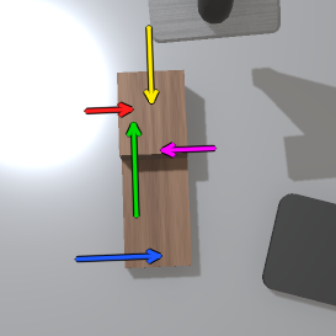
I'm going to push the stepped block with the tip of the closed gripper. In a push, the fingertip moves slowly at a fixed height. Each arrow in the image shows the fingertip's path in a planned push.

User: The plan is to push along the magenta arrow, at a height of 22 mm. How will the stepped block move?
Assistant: It slides along with almost no turn.
